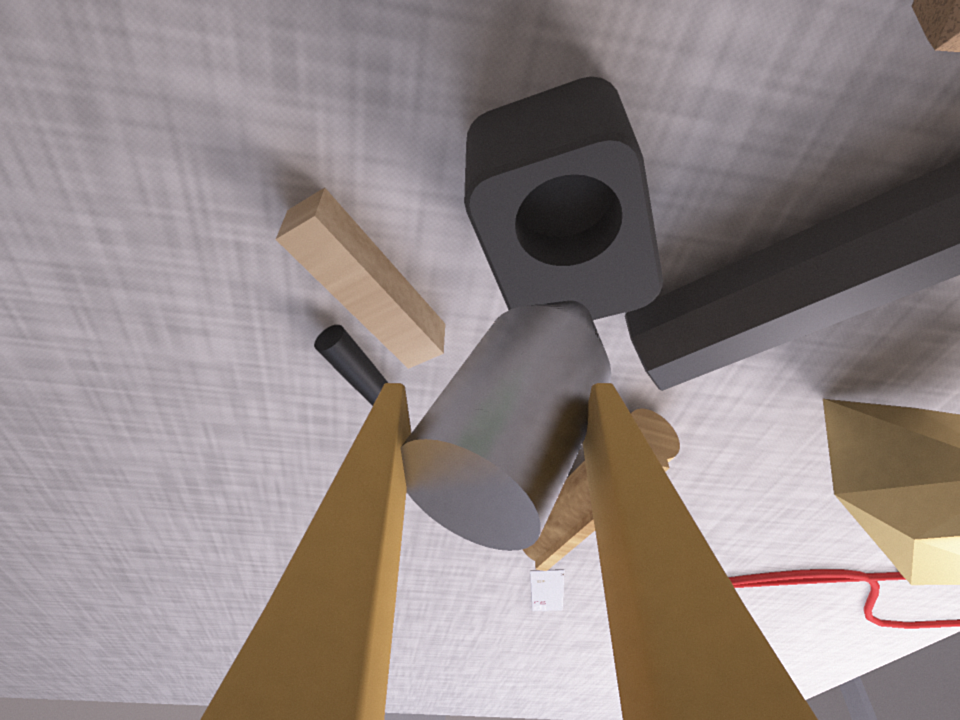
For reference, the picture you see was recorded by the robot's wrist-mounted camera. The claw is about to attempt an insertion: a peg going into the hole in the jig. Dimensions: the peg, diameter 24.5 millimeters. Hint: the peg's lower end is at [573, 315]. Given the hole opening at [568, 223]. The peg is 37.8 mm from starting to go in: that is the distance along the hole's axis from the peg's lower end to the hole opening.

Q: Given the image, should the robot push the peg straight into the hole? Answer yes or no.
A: No. Swing the peg's back end 24.9° to the right and 9.9° further from the camera, pivoting on its tip. Move the peg 2.3 mm to the right and 3.9 mm further from the camera. Then slide it straight in.
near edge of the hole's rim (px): [560, 176]
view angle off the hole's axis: 34.5°
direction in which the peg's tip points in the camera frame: [0.45, -0.62, 0.65]
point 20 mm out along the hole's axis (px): [577, 273]
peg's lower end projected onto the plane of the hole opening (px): [557, 212]
